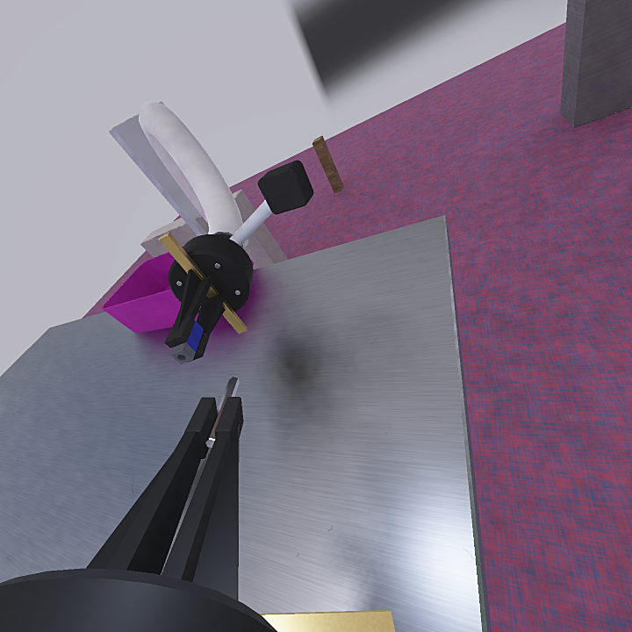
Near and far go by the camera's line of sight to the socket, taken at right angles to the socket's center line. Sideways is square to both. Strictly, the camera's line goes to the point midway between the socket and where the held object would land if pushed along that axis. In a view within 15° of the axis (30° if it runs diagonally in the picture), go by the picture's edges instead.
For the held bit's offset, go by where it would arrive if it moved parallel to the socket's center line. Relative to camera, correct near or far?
Far

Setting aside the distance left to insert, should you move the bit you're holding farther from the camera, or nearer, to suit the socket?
Farther

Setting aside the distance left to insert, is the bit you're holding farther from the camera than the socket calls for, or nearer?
Nearer

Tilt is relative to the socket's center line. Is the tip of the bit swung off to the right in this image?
Yes.

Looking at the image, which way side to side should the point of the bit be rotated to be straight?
Left

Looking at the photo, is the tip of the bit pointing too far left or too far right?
It's pointing too far right.

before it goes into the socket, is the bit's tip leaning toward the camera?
no

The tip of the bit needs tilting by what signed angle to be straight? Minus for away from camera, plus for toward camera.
+15°

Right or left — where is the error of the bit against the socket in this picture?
Right

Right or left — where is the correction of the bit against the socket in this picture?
Left

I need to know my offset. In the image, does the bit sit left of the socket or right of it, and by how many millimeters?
Right of it, 36.0 mm
